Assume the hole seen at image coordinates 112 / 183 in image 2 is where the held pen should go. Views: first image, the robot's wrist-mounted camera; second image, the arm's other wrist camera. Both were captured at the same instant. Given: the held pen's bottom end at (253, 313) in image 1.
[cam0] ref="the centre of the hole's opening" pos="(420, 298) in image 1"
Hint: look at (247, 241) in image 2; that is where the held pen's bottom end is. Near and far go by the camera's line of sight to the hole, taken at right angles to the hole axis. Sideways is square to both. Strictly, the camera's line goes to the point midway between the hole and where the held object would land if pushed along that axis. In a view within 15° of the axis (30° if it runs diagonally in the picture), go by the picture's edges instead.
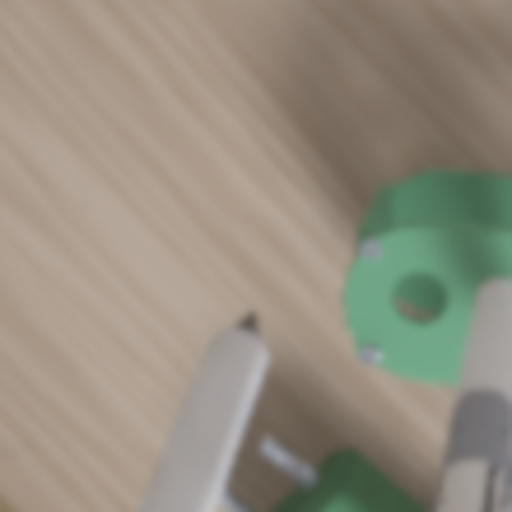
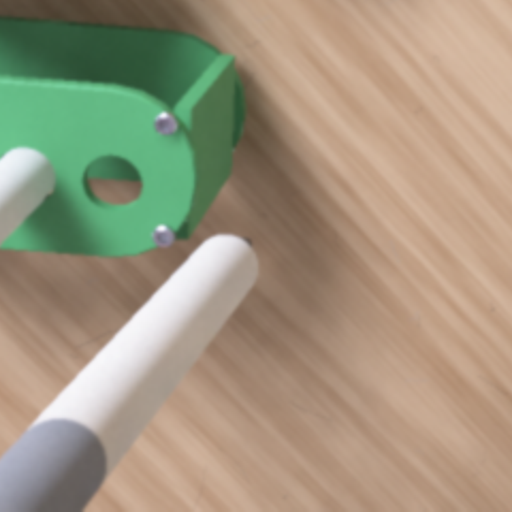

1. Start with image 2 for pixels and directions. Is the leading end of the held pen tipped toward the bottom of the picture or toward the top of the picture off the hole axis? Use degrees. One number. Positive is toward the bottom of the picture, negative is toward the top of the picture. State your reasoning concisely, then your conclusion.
Leading end at (247, 241)
50 mm back along its center line: (147, 359)
If it were straight, that would be at (154, 409)
The difference has a component of 48.4 px toward the top of the picture
At about 6.83 px/mm, that's 48.4 / 6.83 = 7.1 mm
Its rear end leans asin(7.1 / 50) = 8° that way, so its leading end points toward the bottom of the picture
Final answer: 8

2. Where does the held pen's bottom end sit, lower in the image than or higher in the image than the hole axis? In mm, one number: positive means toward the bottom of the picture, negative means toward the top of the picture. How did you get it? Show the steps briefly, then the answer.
Leading end at (247, 241), hole at (112, 183)
Gap along the axis ≈ 16.1 mm
Pushed straight in, it lands at (269, 201)
Its miss has a component of 18.9 px toward the bottom of the picture
Scale that way ≈ 5.18 px/mm
Offset = 18.9 / 5.18 = 3.6 mm
Final answer: 3.6

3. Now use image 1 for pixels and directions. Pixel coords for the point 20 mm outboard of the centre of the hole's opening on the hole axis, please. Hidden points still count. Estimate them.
(406, 342)

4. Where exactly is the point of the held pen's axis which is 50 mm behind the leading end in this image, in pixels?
(183, 491)

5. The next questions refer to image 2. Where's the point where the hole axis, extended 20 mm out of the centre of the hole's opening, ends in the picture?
(70, 232)

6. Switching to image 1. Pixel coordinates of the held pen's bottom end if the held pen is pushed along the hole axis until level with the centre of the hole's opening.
(274, 280)

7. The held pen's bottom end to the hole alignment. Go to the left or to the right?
right
